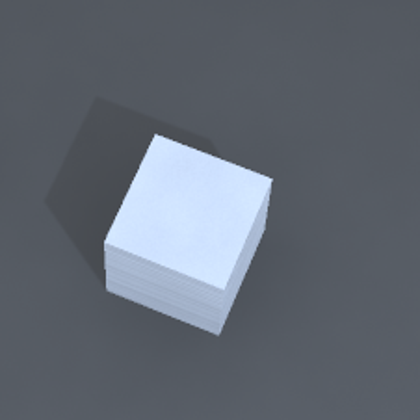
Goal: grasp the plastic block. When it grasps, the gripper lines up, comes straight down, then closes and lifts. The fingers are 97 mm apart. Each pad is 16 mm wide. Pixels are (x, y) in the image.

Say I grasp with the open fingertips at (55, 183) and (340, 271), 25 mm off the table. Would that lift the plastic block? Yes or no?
Yes
